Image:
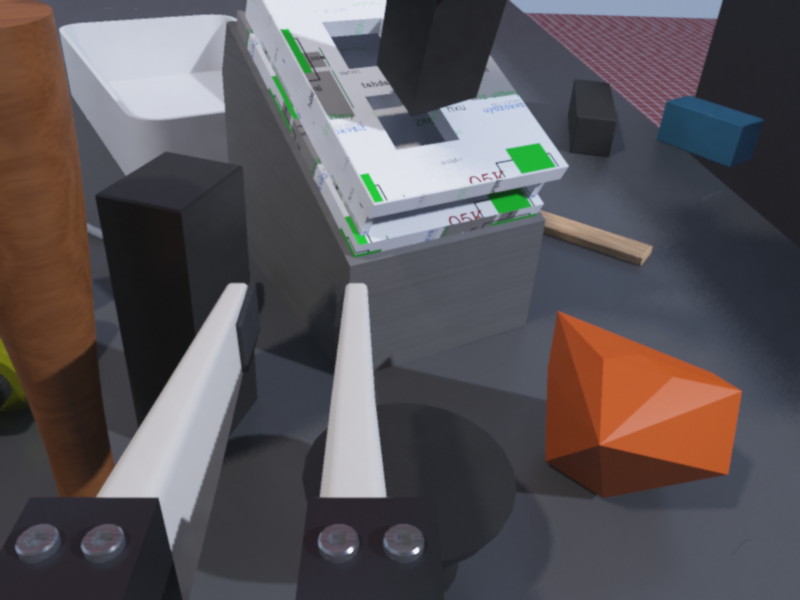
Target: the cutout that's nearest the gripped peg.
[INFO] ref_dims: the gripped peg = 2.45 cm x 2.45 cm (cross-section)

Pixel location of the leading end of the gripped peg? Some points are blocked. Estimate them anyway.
(425,83)

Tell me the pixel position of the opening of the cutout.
(412,118)

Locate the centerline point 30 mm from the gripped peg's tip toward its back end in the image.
(443,6)

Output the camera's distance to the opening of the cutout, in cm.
25.4 cm

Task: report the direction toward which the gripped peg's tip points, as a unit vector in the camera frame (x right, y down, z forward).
[-0.13, 0.49, 0.86]

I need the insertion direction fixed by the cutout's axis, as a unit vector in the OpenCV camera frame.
[-0.26, 0.54, 0.80]

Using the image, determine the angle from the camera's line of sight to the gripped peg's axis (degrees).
47°

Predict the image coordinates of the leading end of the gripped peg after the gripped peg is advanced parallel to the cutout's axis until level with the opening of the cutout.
(416,107)

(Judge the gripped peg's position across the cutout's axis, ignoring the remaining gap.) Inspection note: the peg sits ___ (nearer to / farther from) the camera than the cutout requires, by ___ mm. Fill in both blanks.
Farther from, 6 mm

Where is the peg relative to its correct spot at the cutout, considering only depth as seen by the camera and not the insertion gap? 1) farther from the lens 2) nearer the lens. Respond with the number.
1

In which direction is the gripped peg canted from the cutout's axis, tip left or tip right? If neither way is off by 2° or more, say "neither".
right

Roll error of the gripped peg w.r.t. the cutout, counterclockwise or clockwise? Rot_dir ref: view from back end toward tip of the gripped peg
counterclockwise

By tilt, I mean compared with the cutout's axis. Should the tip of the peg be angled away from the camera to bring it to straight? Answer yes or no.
no

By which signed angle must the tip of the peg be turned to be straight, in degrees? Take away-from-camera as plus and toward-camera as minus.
-6°

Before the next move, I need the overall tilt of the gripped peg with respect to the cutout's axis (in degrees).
9°
